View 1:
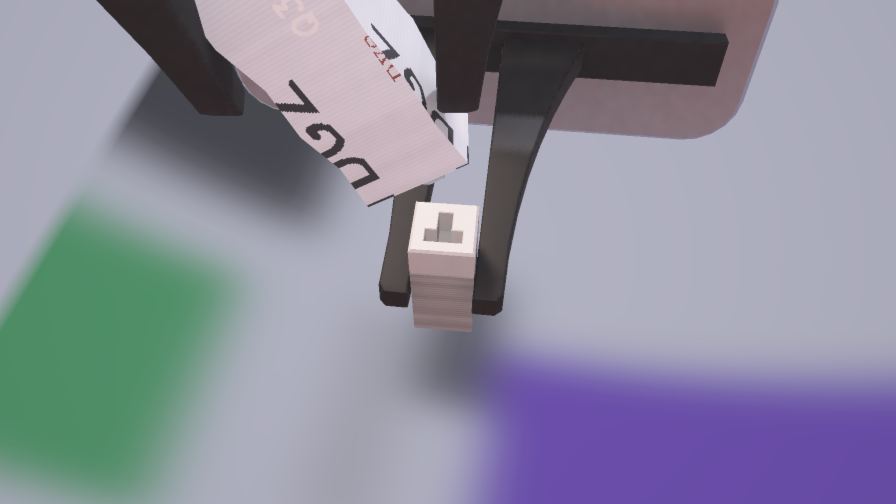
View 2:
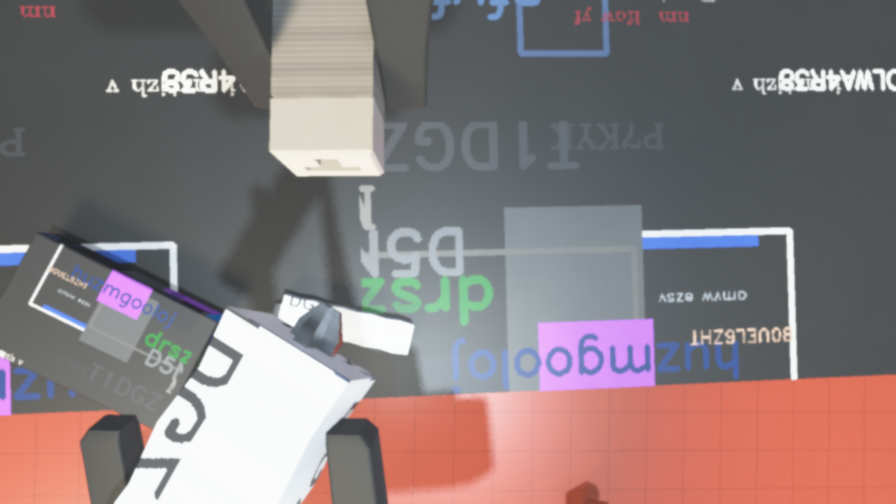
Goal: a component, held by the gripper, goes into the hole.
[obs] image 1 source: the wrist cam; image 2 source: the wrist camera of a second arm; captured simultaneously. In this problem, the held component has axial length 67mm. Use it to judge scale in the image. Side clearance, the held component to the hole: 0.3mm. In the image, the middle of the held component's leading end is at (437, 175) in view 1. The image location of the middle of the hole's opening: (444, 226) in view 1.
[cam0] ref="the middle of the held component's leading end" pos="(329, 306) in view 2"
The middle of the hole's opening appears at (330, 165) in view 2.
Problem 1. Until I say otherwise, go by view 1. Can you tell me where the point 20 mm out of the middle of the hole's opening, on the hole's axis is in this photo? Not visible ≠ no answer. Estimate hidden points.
(443, 134)
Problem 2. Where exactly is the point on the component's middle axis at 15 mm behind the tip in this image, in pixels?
(375, 98)
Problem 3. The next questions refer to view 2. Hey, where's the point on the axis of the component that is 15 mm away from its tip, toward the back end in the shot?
(260, 423)
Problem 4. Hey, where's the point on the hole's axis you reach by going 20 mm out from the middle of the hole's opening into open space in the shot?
(328, 348)
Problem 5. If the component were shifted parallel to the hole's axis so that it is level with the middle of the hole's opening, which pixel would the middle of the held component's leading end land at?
(331, 172)
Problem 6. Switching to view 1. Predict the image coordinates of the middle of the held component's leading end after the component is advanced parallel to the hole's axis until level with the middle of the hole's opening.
(439, 243)
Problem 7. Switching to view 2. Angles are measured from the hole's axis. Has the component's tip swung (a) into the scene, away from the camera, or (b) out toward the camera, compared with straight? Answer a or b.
b
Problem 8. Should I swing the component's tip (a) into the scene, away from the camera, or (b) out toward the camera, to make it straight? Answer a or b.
a
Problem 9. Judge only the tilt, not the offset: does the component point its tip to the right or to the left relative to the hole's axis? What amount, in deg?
30° right
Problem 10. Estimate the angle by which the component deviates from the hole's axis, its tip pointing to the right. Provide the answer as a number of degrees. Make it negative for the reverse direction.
30
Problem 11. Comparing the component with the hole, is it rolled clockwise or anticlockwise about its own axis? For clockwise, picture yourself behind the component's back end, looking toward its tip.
anticlockwise
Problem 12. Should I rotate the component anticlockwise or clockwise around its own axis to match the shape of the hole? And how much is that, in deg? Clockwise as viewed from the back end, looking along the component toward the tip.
6° clockwise
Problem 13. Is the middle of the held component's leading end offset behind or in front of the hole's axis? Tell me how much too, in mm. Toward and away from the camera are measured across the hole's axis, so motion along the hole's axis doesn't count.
3.4 mm behind
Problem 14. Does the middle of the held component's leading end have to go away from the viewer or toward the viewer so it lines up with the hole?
toward
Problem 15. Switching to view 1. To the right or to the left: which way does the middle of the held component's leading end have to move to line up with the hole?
right
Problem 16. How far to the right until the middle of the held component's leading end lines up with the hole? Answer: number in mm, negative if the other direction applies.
0.9
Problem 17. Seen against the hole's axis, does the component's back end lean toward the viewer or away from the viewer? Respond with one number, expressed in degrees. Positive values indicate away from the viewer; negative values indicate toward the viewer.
4
